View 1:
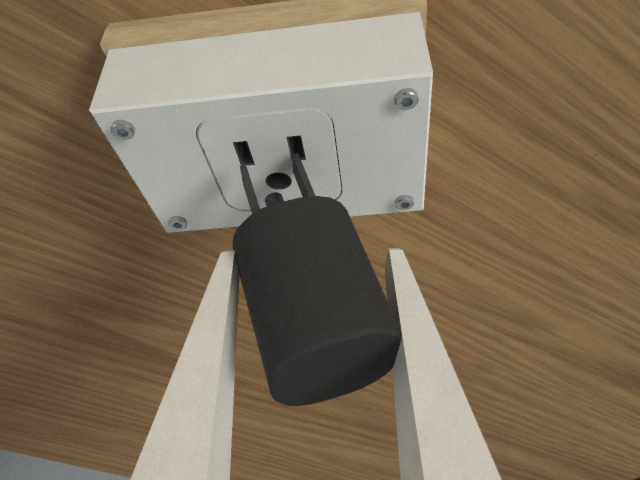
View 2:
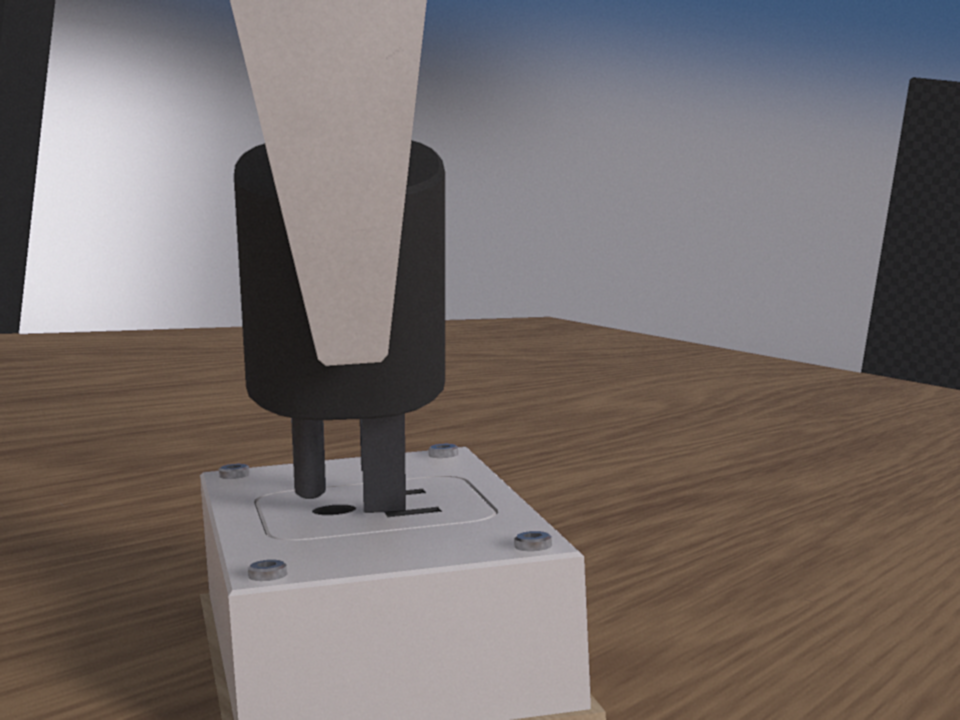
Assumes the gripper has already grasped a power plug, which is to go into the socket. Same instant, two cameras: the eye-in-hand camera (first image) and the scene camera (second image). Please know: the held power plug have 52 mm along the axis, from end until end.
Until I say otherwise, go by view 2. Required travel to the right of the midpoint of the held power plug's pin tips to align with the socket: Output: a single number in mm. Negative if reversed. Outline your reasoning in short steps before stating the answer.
Tip at (349, 491), socket at (372, 505)
Gap along the axis ≈ 2.3 mm
Pushed straight in, it lands at (350, 506)
Its miss has a component of 22.3 px to the left
Scale that way ≈ 6.6 px/mm
Offset = 22.3 / 6.6 = 3.4 mm
Answer: 3.4
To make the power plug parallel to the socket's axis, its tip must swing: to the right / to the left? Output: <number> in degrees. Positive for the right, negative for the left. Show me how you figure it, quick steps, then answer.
Tip at (349, 491)
10 mm back along its center line: (347, 432)
If it were straight, that would be at (344, 426)
The difference has a component of 2.3 px to the right
At about 6.68 px/mm, that's 2.3 / 6.68 = 0.3 mm
Its back end leans asin(0.3 / 10) = 2° that way, so its tip points to the left
Answer: 2
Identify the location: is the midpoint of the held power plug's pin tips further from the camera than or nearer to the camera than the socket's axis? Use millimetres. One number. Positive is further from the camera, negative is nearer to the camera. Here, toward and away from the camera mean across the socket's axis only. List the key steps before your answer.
View 2: tip at (349, 491), socket at (372, 505)
View 1: tip at (271, 181), socket at (274, 165)
Let g be the gap along the axis, d the offset away from view 2's camera, and s the offset to the right in view 2
s ≈ -3.4 mm
In view 2 it looks 2.4 mm out along the axis: 0.97 g + 0.24 d = 2.4
In view 1 it looks -0.6 mm across the axis (right is positive): -1.0 d - 0.09 s = -0.6
Solving: g = 2.3 mm, d = 0.9 mm
Answer: 0.9
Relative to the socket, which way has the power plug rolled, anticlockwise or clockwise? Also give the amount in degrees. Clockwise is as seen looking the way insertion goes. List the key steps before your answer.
Across its tip, its midline runs from (295, 493) to (403, 489)
Matched to the socket, that would run from (295, 497) to (402, 486)
So it's rolled about 7° clockwise
Answer: clockwise, 7°
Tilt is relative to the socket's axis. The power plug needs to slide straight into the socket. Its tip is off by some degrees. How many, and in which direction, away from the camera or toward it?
16 degrees, away from the camera.
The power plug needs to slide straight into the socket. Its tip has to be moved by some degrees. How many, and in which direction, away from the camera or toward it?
16 degrees, toward the camera.
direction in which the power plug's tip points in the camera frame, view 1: [-0.30, -0.77, 0.56]
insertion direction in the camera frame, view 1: [-0.02, -0.83, 0.56]
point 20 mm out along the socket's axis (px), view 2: (364, 376)
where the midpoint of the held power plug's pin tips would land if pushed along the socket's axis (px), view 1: (271, 174)
